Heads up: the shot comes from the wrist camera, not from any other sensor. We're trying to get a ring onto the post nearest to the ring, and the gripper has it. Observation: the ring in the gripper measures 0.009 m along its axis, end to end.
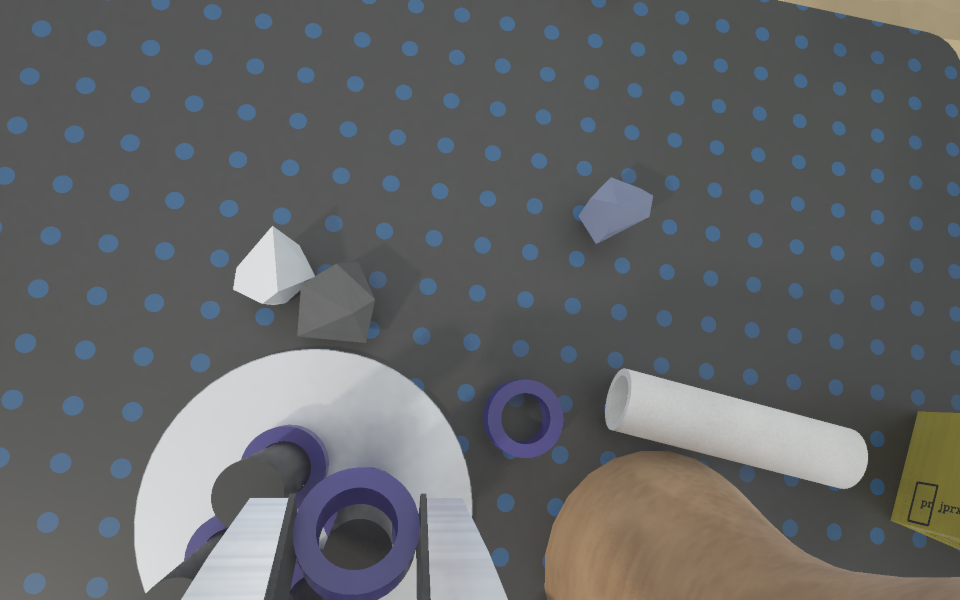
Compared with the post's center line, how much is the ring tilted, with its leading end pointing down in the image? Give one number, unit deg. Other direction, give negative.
28
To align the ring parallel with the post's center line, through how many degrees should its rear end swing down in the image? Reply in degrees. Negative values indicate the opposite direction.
28
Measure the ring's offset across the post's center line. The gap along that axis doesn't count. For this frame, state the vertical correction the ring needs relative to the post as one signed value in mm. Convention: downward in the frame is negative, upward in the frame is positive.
-4.2 mm
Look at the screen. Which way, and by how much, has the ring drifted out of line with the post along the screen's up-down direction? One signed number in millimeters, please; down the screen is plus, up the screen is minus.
-4.2 mm
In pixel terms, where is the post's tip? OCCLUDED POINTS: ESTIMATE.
(358, 554)
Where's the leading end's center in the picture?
(357, 541)
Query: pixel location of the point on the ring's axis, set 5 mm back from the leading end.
(357, 534)
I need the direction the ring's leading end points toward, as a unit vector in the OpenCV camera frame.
[-0.15, 0.60, 0.79]
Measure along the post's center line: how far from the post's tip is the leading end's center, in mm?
Hard to tell when looking along the axis: roughly 0 to 13 mm. A side view would help.
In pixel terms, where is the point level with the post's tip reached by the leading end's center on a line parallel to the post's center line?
(359, 534)
